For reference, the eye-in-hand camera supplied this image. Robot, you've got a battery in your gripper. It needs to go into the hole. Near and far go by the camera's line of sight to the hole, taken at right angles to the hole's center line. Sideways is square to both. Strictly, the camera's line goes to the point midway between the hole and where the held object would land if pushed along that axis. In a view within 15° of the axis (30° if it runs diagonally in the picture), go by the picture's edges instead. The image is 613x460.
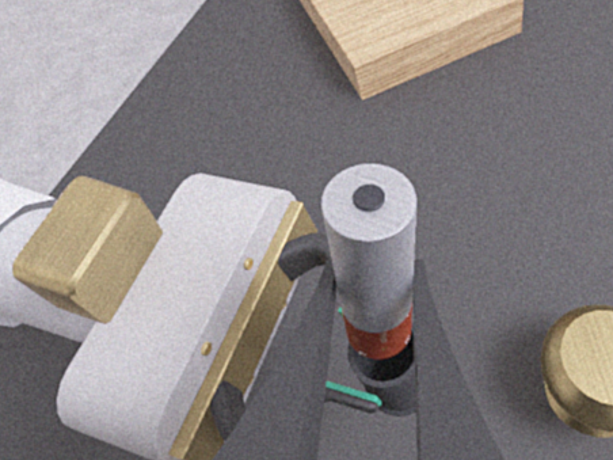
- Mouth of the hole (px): [384, 348]
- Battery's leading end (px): [378, 327]
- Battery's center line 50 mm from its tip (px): [372, 246]
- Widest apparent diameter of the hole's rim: 66 px
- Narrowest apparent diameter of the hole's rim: 62 px
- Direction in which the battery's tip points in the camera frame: [0.00, 0.60, 0.80]
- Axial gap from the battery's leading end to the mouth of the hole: 11.4 mm
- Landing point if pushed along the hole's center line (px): [384, 339]

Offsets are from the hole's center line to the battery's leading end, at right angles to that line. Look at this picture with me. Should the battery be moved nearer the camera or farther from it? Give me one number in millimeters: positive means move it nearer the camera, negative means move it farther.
+3.0 mm

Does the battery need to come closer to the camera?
Yes.
